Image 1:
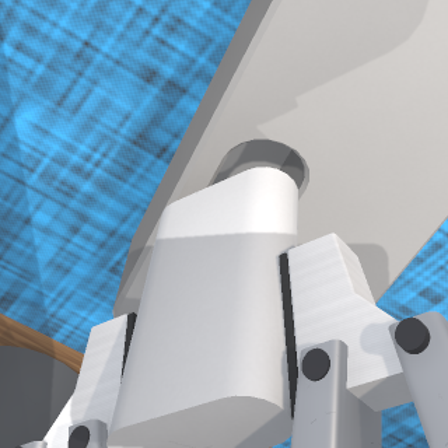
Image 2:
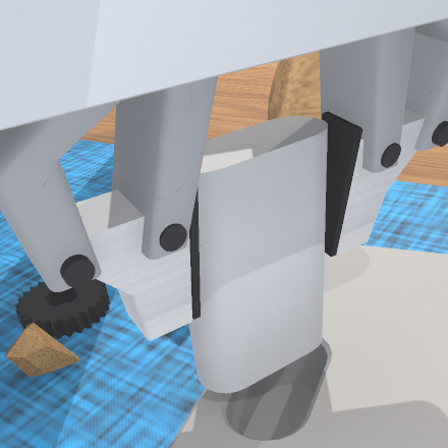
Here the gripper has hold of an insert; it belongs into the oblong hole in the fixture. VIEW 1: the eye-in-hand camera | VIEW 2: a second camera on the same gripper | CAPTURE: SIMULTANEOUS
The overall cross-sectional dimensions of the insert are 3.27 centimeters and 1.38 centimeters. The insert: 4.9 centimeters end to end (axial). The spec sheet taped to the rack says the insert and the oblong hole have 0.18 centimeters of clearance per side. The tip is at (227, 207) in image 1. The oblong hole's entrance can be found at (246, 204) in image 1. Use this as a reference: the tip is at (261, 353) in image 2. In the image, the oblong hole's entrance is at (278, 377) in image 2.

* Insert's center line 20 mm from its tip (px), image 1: (217, 283)
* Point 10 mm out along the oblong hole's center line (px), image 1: (243, 237)
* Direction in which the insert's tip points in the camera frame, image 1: [0.11, -0.52, 0.84]
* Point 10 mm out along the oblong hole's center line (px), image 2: (277, 344)
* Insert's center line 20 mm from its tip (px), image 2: (256, 281)
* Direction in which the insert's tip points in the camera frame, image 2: [0.12, 0.80, 0.59]
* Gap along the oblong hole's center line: 4.9 mm
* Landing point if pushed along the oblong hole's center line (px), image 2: (261, 369)
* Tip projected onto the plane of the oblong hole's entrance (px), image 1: (229, 191)
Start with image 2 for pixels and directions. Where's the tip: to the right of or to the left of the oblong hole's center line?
Left
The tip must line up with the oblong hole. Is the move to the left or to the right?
Right
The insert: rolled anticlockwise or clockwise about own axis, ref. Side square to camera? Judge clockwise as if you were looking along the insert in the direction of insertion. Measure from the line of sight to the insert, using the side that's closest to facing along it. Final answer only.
Anticlockwise
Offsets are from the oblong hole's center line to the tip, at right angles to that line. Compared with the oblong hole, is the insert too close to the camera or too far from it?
Too far
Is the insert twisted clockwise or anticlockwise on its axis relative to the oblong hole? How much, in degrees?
33 deg clockwise
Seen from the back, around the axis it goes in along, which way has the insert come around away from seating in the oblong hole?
Clockwise
